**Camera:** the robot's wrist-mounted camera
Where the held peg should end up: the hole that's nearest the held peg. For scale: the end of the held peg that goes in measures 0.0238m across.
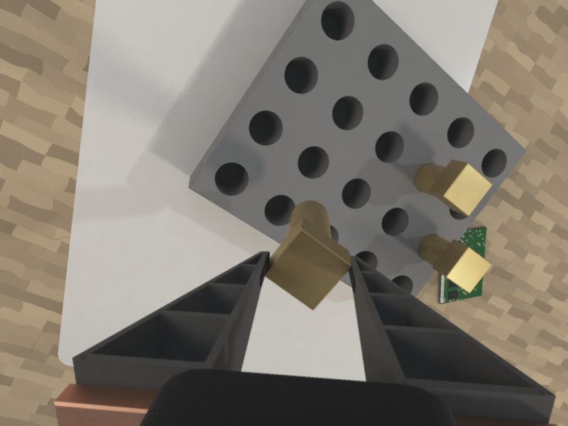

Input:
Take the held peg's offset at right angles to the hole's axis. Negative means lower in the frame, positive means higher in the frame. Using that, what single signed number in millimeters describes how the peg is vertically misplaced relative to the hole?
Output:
+7.2 mm
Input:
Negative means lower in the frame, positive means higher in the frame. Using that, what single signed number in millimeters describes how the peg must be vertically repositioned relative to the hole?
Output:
-7.2 mm
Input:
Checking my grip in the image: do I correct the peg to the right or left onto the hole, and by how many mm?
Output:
Left, 9.4 mm
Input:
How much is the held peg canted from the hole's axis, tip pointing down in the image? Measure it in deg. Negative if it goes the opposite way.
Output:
0
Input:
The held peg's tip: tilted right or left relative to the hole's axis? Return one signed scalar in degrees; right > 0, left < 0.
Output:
+17
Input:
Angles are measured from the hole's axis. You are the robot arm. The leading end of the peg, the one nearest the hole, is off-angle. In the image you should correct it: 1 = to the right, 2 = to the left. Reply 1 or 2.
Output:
2
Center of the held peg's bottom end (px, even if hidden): x=310, y=218
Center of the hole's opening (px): x=280, y=210
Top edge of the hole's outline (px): x=280, y=194
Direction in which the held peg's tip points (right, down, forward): [0.08, -0.27, 0.96]
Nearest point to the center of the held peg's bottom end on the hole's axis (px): x=295, y=229
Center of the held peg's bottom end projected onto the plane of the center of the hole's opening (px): x=292, y=200
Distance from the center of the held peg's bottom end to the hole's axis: 11.8 mm
